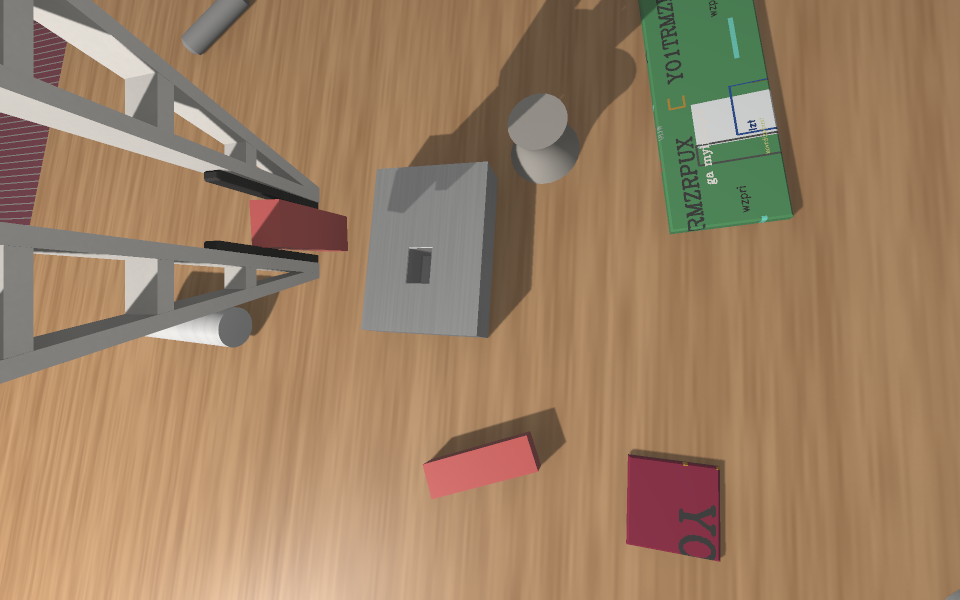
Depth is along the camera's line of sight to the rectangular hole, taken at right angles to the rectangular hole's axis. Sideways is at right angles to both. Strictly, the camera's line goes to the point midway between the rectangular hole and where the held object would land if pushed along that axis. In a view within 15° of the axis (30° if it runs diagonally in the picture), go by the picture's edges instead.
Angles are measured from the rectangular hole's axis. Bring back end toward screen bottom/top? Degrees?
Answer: Toward screen top, 7°

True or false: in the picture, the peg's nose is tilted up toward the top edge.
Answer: True

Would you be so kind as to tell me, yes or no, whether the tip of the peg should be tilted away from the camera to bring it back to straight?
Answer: No

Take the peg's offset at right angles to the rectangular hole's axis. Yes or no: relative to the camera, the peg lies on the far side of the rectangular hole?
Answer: Yes

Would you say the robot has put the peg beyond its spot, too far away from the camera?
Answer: Yes

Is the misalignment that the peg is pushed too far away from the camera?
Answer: Yes
